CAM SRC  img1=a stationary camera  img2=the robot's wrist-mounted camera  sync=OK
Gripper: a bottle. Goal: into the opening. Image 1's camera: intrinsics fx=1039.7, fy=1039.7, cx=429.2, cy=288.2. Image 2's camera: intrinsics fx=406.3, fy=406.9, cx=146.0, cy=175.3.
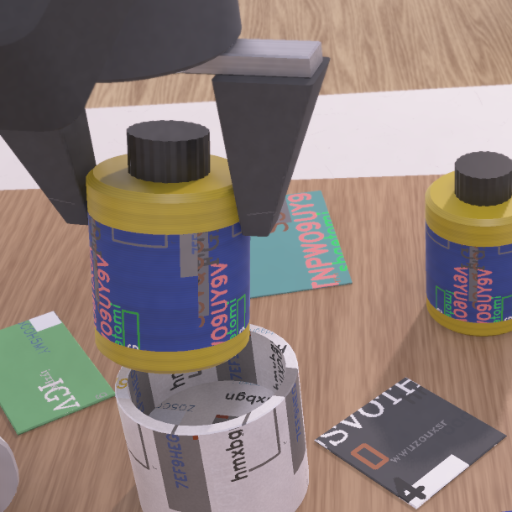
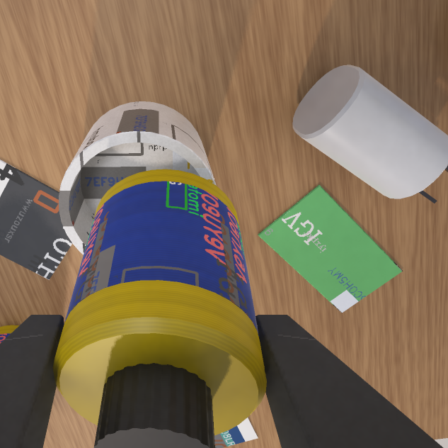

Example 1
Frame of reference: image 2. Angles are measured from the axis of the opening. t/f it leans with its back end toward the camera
false
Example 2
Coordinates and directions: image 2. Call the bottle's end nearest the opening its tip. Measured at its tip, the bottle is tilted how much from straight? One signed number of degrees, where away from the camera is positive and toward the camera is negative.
-11.8°
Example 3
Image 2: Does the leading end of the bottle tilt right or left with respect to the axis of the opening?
Right
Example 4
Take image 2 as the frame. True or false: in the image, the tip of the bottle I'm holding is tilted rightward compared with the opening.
True
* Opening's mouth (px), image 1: (207, 373)
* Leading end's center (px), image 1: (173, 341)
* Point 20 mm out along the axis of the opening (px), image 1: (198, 321)
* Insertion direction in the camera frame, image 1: [0.01, 0.83, 0.56]
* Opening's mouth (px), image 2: (138, 209)
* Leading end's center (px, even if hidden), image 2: (165, 225)
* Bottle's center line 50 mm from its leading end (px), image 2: (158, 372)
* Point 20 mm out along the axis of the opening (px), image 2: (135, 238)
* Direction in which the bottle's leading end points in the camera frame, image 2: [0.07, -0.55, 0.83]
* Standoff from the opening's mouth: 11.2 mm
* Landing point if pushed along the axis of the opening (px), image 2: (165, 209)
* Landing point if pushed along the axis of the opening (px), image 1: (179, 370)
